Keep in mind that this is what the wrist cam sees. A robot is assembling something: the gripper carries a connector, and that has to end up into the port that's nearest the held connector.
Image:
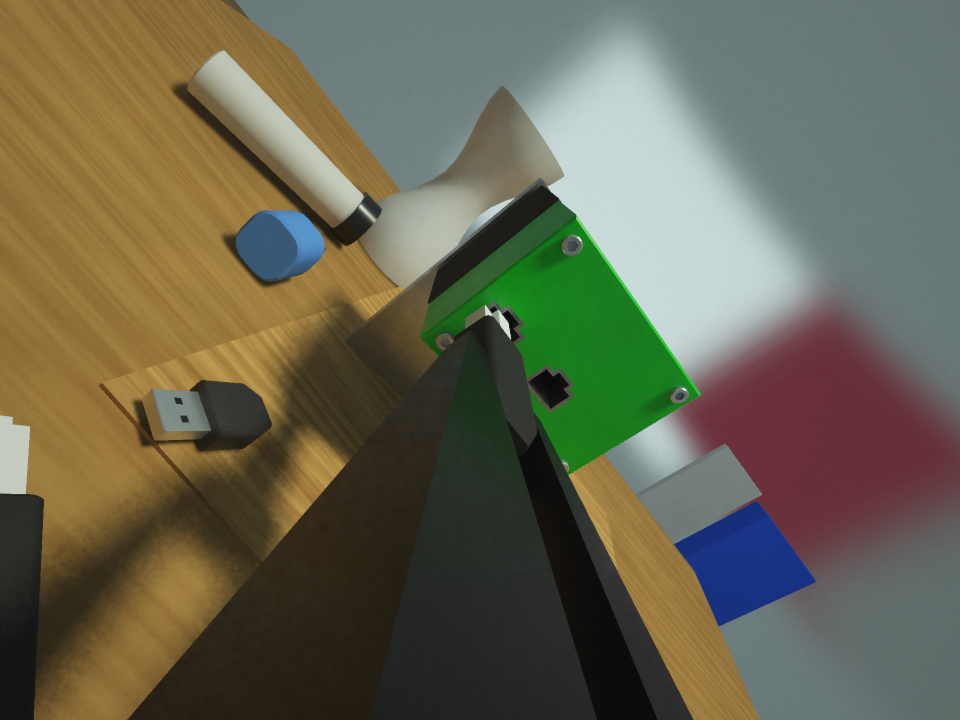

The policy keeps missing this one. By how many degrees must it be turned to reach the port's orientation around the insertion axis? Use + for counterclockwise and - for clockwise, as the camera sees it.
3°
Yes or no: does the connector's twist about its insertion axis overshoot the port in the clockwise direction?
Yes
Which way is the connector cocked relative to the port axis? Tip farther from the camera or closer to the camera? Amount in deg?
0 degrees
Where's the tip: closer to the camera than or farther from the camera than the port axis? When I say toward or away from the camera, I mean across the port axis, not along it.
closer
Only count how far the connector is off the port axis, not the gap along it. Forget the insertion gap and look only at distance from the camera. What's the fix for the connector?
Move it away from the camera.
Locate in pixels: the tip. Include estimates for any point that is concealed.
[487, 326]
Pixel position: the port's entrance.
[497, 329]
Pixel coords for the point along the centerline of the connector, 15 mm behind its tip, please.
[488, 348]
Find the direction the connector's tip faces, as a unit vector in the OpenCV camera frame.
[0.00, -0.43, 0.90]
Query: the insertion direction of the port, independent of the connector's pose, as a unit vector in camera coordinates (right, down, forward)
[0.00, -0.43, 0.90]
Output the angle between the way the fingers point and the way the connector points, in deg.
0
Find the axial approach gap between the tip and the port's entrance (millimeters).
2.1
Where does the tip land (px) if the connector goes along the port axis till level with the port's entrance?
[487, 324]
